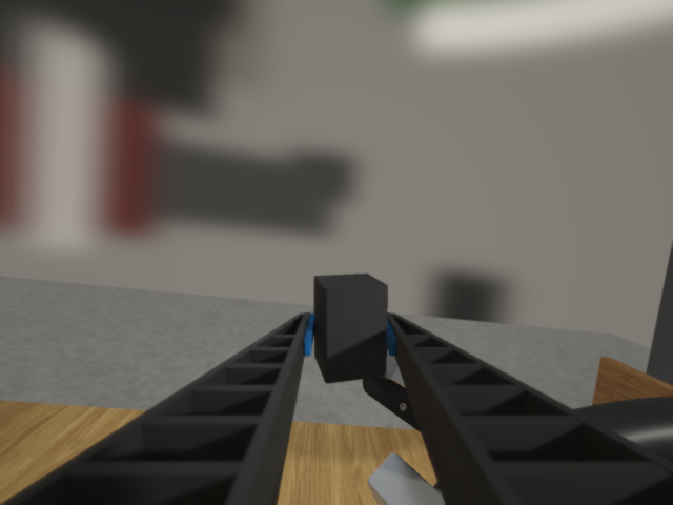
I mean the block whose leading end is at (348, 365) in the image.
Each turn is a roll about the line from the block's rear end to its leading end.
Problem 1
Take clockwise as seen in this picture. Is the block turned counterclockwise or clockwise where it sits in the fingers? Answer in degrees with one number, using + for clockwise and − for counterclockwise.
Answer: -13.6
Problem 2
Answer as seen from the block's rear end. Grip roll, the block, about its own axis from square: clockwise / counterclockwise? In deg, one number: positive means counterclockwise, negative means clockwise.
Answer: +13.6
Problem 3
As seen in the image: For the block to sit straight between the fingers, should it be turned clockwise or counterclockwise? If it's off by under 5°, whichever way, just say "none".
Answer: Clockwise
